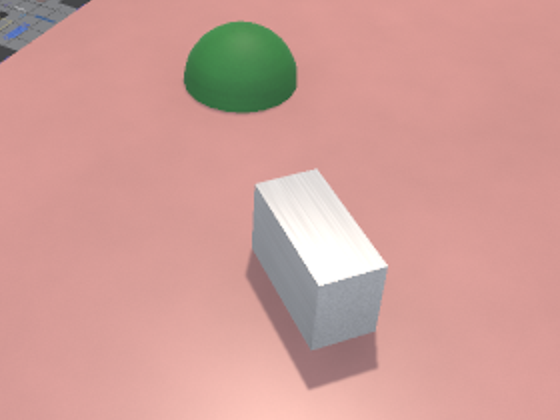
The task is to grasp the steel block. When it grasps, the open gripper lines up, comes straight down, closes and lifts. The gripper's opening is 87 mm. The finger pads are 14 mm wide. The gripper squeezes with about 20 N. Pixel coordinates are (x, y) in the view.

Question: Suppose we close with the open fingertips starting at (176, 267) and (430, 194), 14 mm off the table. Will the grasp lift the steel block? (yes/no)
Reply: yes
